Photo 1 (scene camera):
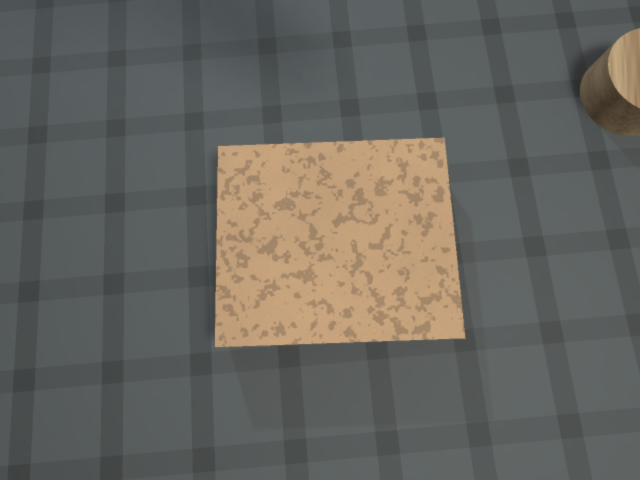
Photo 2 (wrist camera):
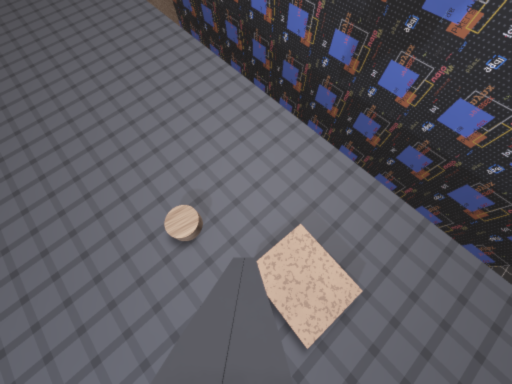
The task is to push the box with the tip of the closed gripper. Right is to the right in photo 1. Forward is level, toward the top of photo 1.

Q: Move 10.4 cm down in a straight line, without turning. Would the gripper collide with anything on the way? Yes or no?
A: No
